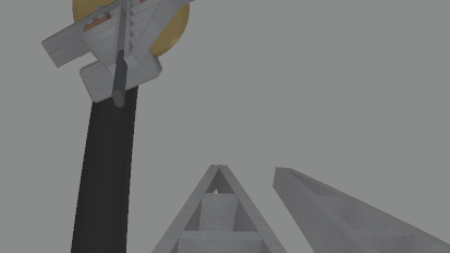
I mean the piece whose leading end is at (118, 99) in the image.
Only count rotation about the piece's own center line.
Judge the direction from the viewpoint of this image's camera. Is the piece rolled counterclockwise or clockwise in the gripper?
clockwise
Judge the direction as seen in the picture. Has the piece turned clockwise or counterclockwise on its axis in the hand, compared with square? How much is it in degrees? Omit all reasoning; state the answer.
clockwise, 13°
